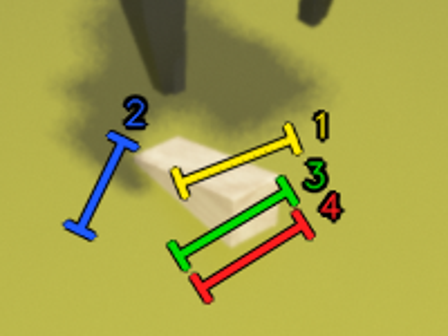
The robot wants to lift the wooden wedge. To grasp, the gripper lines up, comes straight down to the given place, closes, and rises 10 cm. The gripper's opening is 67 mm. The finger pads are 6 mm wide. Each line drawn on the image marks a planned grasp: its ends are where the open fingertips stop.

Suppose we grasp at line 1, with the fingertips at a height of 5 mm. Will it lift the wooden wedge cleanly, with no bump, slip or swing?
No
